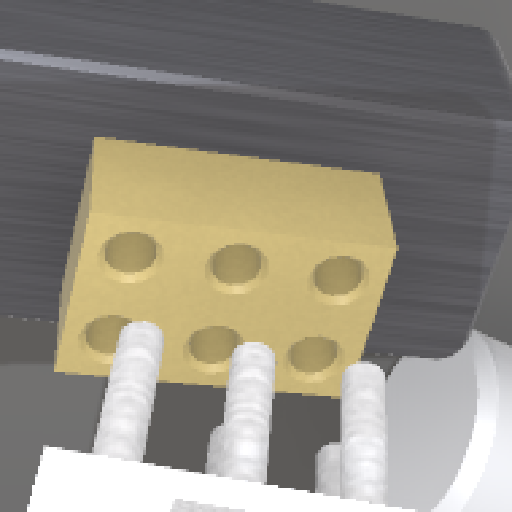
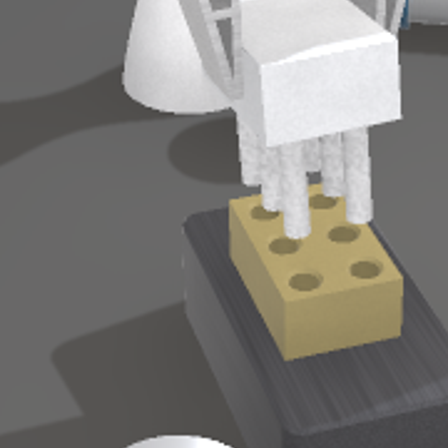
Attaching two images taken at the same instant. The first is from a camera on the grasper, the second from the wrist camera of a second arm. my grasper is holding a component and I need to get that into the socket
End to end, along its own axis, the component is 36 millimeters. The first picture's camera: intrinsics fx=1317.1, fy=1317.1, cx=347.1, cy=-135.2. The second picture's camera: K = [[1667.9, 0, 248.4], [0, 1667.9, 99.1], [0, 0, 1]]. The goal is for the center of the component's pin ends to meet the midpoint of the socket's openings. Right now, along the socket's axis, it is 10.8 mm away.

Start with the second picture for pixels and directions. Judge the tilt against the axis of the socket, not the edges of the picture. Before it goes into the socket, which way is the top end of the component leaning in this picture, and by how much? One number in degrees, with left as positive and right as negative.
4°
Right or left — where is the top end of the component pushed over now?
It is pushed over to the left.
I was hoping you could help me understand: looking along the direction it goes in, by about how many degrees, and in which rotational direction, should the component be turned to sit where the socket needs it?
2° clockwise
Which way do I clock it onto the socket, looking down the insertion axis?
Clockwise
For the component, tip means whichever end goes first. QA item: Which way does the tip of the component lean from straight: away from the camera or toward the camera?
The tip leans 7° toward the camera.
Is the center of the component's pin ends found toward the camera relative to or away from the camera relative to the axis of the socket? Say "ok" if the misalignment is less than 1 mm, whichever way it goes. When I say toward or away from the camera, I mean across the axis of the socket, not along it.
Toward
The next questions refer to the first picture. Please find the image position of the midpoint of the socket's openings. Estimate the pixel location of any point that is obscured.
(225, 310)
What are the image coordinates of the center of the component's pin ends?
(242, 399)
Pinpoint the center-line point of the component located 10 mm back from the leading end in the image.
(234, 476)
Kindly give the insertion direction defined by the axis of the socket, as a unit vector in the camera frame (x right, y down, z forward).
[-0.13, -0.41, 0.90]
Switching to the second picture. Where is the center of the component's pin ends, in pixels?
(305, 198)
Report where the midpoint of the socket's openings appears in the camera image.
(313, 237)
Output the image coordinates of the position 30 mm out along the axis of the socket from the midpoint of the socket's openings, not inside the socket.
(314, 103)
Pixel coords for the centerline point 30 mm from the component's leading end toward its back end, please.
(294, 49)
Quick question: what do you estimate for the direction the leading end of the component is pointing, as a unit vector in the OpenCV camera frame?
[0.08, 0.92, 0.39]
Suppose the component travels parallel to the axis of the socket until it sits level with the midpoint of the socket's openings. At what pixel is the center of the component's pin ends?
(305, 245)
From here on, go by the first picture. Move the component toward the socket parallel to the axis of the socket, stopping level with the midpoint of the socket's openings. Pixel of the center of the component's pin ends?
(237, 326)
